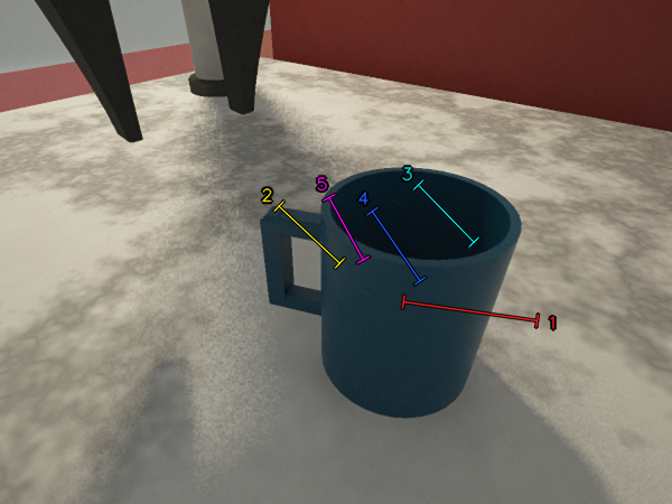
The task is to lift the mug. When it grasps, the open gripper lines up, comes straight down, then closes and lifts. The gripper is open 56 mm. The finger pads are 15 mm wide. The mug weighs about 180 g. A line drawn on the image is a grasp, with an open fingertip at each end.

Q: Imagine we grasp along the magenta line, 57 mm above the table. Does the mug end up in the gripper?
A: Yes.
